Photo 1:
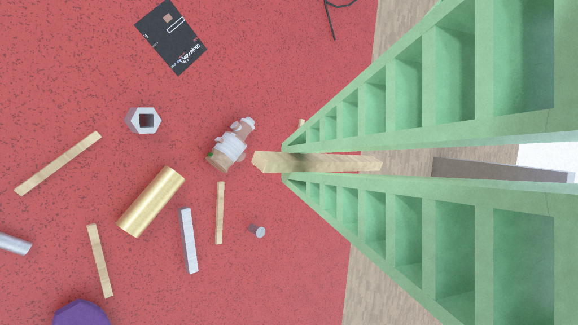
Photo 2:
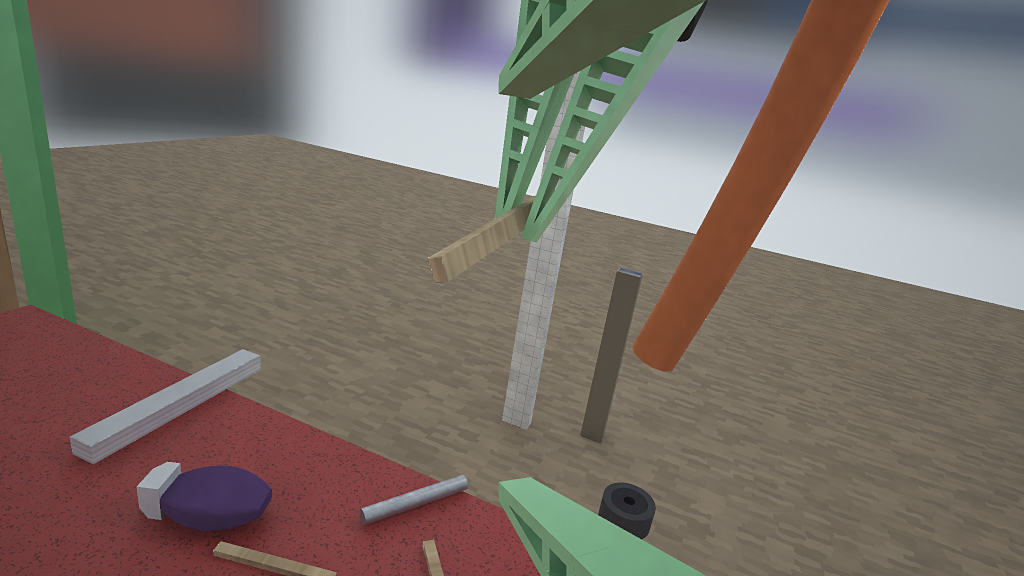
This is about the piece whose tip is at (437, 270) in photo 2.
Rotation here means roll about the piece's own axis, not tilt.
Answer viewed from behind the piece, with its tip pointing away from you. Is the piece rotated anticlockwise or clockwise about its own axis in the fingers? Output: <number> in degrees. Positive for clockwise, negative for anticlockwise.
29

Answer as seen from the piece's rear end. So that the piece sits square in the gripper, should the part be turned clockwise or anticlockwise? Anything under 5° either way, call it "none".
anticlockwise
